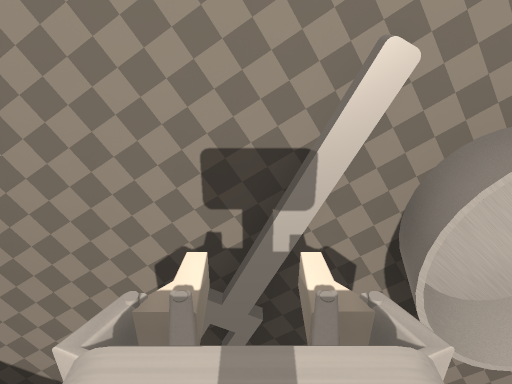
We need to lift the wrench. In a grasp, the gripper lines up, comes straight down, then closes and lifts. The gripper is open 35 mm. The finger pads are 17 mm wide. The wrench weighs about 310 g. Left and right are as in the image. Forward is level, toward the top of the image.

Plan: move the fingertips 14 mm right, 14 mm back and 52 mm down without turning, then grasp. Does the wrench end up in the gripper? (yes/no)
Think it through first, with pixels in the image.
Open fingertips: (247, 226) and (313, 226)
Their height above the table: 5 mm
Way in: clear.
The fingers overlap it by 5 mm from their tips.
Width at the pads: 25 mm
Once gripped, the pads press on it head-on.
Weight: about 310 g
Center of mass: (277, 238), 9 mm horizontally from the middle of where it's gripped
The pads can hold that.
Answer: yes

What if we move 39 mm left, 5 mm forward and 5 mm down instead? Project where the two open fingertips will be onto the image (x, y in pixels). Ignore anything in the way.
(110, 250) and (199, 250)

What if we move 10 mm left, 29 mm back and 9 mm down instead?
(192, 308) and (271, 308)

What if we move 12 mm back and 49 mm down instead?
(220, 225) and (287, 225)

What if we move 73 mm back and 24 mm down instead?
(221, 348) and (286, 348)

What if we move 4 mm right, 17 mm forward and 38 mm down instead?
(224, 186) and (301, 186)

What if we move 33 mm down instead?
(216, 222) and (291, 223)

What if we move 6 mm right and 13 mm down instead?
(225, 249) and (309, 249)
